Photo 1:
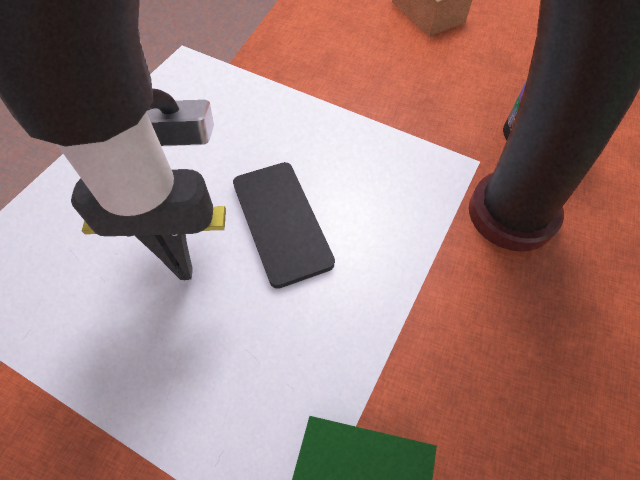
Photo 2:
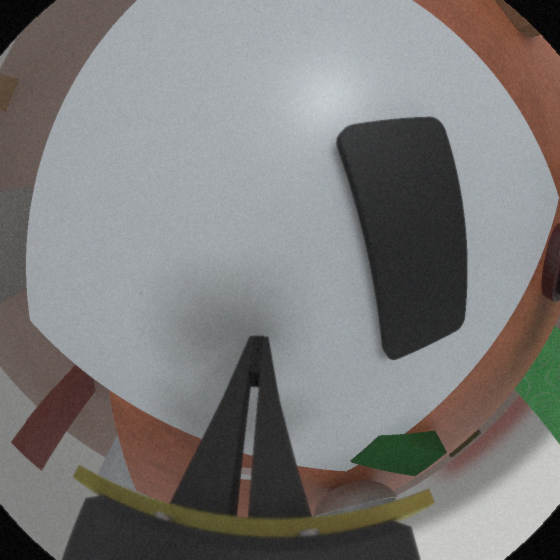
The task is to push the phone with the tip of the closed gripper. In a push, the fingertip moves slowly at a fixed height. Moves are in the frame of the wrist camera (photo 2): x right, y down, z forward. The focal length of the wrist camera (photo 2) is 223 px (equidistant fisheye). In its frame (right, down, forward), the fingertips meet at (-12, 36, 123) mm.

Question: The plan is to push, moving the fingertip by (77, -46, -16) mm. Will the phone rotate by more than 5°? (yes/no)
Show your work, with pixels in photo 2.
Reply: The push goes from (259, 342) to (402, 261).
In photo 2, it goes mostly right.
The center of mass is at (422, 245).
The push's line passes through the center of mass.
Pushing right, through the center of mass, slides it with almost no turn.
Answer: no

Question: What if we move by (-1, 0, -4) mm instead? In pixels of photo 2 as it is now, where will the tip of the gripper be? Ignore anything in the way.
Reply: (256, 345)

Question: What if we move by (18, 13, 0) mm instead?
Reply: (290, 364)
